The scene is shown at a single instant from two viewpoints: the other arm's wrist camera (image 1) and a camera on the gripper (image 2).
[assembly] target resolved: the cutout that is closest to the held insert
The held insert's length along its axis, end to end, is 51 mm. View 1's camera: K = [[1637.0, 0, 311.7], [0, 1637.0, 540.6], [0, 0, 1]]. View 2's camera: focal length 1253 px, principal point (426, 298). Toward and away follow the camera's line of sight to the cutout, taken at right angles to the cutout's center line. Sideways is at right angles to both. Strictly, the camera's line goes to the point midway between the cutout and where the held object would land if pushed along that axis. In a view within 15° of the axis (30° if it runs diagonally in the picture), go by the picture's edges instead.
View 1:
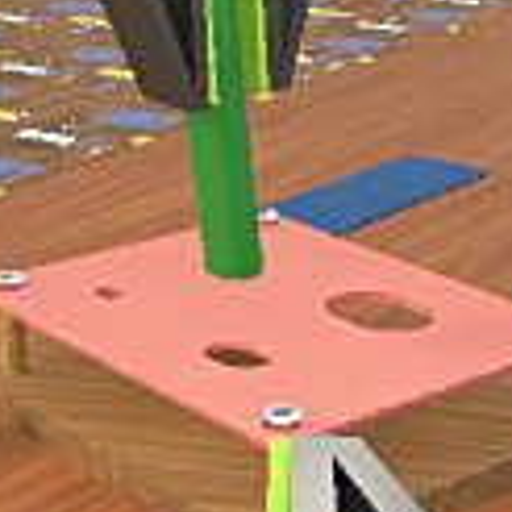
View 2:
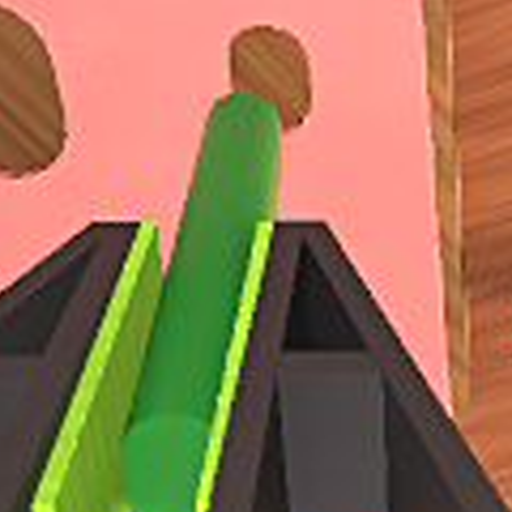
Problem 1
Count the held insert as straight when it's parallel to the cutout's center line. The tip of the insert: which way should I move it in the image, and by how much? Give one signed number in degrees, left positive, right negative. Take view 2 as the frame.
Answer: -6°
